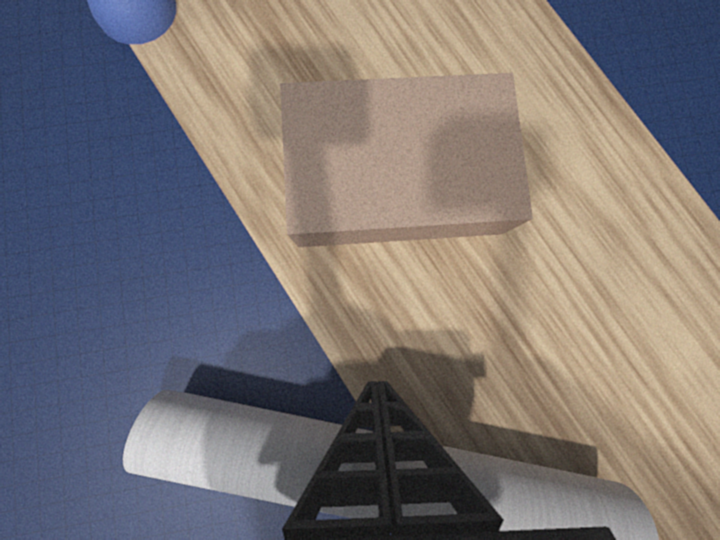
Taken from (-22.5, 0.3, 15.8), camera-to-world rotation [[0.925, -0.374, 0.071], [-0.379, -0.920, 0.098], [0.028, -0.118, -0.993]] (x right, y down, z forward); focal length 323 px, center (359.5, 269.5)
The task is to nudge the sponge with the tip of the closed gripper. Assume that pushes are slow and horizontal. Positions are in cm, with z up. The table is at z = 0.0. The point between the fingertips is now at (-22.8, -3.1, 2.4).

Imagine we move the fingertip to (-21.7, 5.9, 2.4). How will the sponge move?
It slides, and turns clockwise by about 20° (seen from above).
